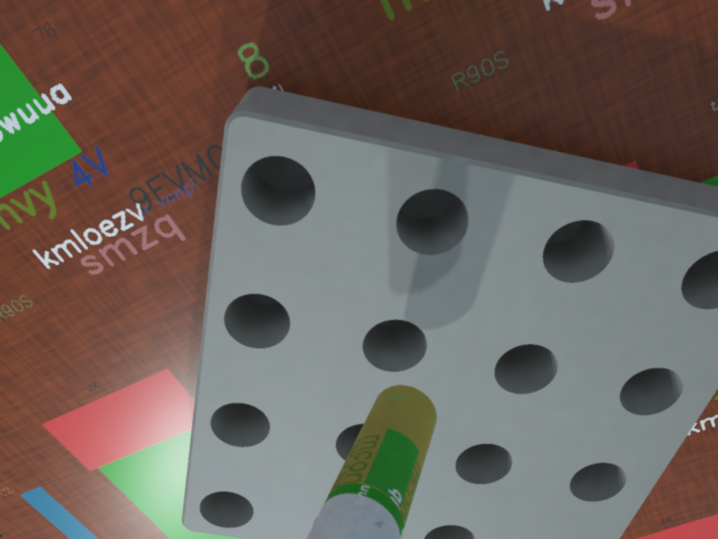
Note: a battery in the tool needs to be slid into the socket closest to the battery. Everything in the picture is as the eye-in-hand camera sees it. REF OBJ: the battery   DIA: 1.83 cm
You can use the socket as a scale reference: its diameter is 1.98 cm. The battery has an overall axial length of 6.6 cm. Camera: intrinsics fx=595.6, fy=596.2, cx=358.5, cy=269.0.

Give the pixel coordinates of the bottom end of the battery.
[405, 412]
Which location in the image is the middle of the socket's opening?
[394, 346]
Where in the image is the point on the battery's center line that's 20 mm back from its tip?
[388, 455]
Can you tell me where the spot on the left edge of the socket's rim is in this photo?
[362, 349]
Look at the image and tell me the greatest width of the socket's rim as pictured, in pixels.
64
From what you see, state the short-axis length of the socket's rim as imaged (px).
52
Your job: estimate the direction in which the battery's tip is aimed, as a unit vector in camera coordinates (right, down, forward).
[0.29, -0.33, 0.90]
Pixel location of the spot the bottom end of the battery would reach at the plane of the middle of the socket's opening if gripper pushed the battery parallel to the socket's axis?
[401, 369]
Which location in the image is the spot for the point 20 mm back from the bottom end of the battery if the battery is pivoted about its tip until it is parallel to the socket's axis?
[410, 466]
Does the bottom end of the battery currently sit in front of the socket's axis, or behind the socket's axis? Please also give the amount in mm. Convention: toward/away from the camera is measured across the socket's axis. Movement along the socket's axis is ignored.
9.3 mm behind
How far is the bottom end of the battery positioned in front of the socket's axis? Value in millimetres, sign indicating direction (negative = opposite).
-9.3
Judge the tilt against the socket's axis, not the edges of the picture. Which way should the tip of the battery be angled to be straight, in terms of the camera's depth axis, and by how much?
Toward the camera, 10.8°
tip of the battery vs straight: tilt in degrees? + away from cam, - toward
+10.8°
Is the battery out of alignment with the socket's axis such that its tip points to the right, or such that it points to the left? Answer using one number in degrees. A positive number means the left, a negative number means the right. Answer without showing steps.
-15.7
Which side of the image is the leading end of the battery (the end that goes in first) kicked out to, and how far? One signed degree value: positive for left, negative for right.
-15.7°
